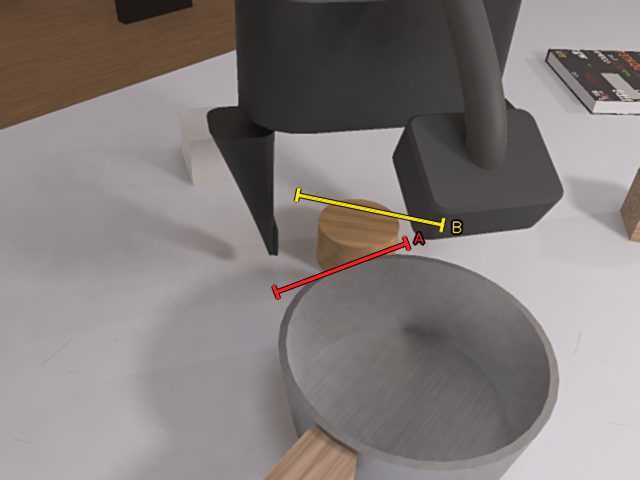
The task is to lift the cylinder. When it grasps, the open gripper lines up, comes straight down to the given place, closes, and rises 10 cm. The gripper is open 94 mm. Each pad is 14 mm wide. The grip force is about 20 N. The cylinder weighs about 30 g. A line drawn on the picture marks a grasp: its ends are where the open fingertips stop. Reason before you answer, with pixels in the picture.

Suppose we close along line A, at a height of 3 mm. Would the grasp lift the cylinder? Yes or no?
Open fingertips: (276, 292) and (406, 243)
Way in: clear.
The fingers overlap it by 25 mm from their tips.
Width at the pads: 47 mm
Once gripped, the pads press on it about 5° from head-on.
Weight: about 30 g
Center of mass: (356, 240), 7 mm horizontally from the middle of where it's gripped
The pads can hold that.
Answer: Yes
